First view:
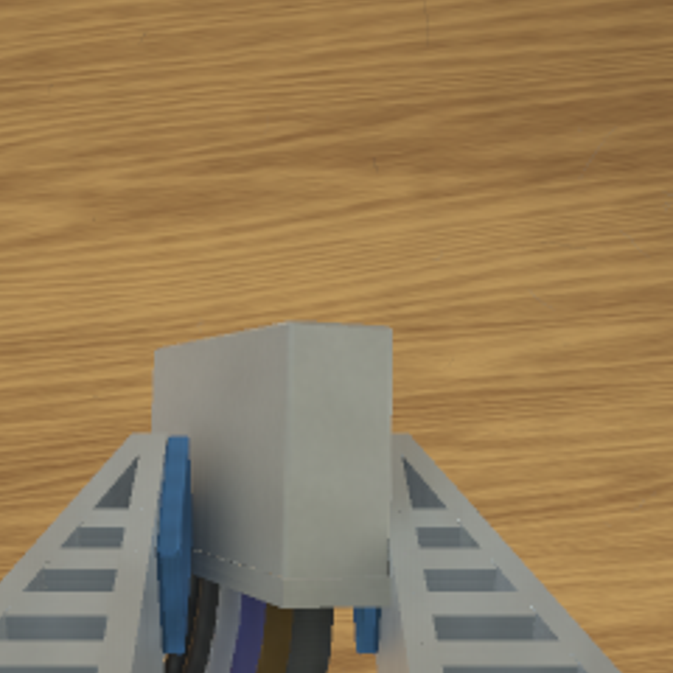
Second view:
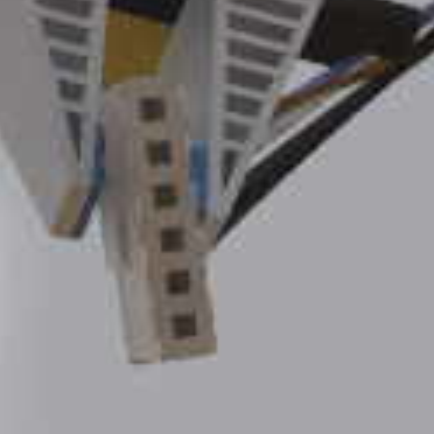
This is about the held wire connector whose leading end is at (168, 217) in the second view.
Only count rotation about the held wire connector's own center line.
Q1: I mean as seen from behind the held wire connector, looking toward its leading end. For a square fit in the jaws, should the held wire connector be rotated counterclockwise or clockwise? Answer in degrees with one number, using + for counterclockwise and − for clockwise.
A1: 20
